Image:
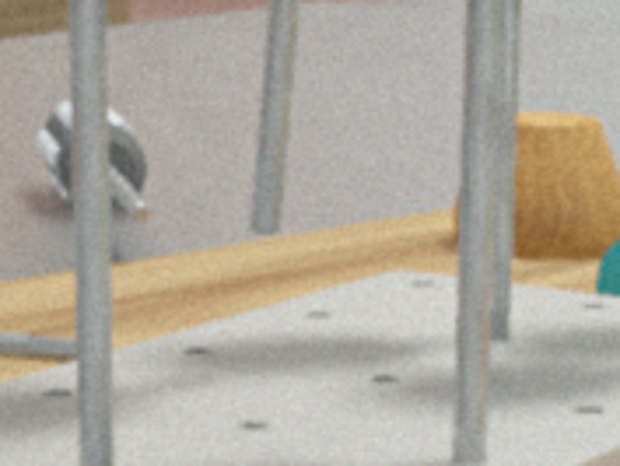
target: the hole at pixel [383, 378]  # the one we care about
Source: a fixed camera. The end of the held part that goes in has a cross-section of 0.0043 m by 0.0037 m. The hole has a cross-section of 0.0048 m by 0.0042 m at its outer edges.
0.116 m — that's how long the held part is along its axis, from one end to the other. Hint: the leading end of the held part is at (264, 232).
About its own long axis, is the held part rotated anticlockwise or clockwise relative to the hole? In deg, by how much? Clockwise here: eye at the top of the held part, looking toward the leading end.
Hard to tell from this view: probably between 31° clockwise and 23° anticlockwise. A closer look or another angle would help.
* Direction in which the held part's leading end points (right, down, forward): [-0.10, 0.92, 0.38]
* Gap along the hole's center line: 20.6 mm
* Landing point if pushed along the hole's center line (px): (264, 375)
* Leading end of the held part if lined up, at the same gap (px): (386, 235)
